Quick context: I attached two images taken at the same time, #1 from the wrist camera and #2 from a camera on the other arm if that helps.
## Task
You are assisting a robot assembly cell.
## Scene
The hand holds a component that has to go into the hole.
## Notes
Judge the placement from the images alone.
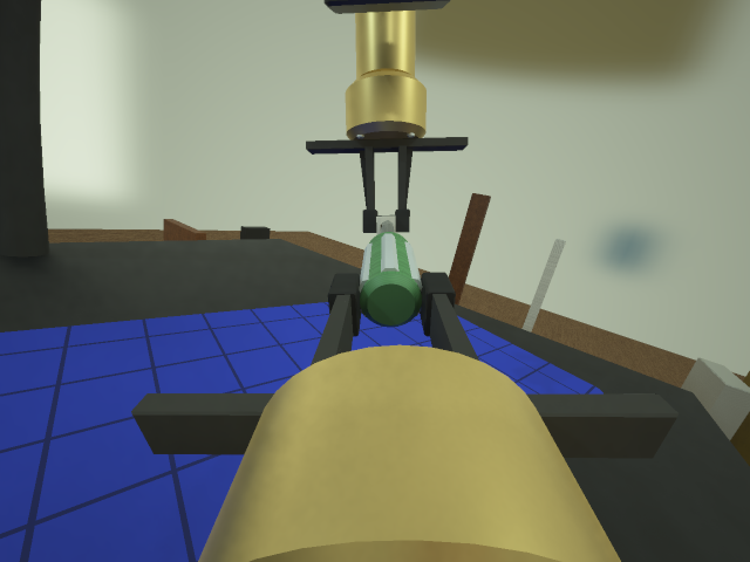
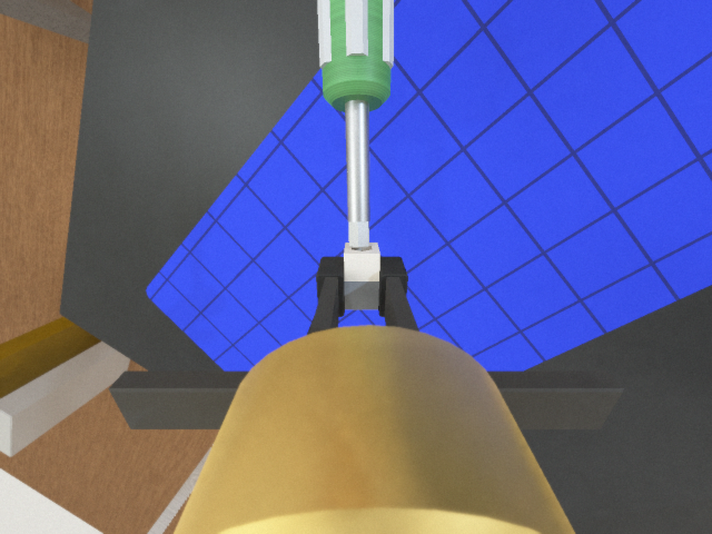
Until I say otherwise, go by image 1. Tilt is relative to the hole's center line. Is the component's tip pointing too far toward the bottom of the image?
No
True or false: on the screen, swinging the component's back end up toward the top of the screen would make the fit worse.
False
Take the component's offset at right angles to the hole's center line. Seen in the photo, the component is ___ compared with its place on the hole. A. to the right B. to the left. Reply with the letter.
A
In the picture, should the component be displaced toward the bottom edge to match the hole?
Yes
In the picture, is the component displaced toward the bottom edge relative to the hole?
No
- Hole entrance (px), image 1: (386, 228)
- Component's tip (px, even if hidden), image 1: (387, 225)
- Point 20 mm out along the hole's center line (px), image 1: (385, 231)
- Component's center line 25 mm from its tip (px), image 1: (387, 236)
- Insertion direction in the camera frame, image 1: [0.05, -0.27, 0.96]
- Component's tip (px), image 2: (359, 247)
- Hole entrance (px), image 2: (361, 247)
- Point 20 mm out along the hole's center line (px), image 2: (362, 196)
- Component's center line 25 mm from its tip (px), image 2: (358, 181)
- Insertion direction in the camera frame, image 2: [0.00, 0.94, 0.35]
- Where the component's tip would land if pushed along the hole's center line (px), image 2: (359, 249)
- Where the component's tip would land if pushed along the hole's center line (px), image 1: (387, 225)
